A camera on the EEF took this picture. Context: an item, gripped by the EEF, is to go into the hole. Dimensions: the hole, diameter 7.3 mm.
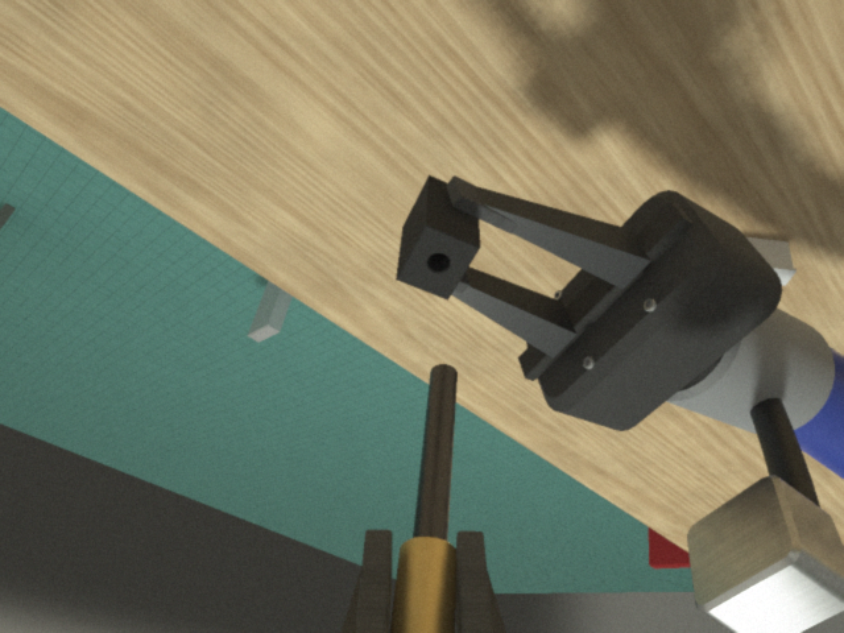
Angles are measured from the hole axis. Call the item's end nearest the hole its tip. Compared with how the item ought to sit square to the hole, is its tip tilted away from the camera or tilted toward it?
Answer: Toward it

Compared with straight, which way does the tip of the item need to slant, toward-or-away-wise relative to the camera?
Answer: Away from the camera

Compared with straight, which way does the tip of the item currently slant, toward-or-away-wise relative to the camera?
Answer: Toward the camera

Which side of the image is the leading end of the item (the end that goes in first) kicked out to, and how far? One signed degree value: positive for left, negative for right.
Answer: -3°

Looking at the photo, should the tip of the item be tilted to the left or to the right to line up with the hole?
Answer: To the left.

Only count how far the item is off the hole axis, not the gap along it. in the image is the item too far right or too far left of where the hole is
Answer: too far right

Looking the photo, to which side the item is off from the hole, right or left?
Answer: Right

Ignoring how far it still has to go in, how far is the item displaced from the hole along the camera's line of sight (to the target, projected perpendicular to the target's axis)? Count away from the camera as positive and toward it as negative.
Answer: -1.0 mm

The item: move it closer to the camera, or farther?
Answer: Farther

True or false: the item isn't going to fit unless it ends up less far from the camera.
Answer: False
